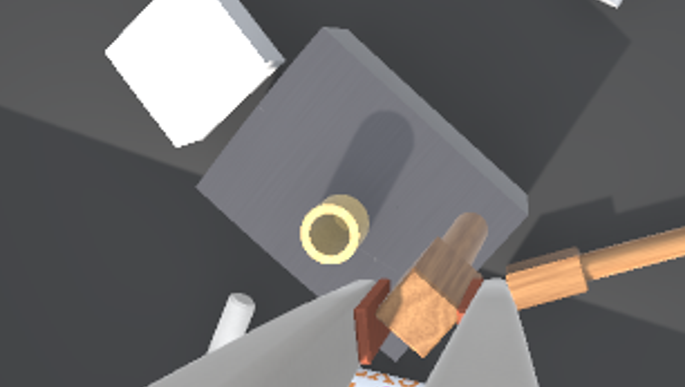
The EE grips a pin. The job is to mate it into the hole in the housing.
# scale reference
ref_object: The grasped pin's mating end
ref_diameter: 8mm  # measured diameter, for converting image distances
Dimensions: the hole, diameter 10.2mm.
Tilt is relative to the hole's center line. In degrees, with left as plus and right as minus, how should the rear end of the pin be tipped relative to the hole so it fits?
-5°
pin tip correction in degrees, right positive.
-5
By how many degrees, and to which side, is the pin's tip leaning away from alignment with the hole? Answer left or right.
5 degrees, right
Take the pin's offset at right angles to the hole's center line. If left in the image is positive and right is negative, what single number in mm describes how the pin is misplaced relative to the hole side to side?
-35 mm
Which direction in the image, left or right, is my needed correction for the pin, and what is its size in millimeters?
Left, 35 mm
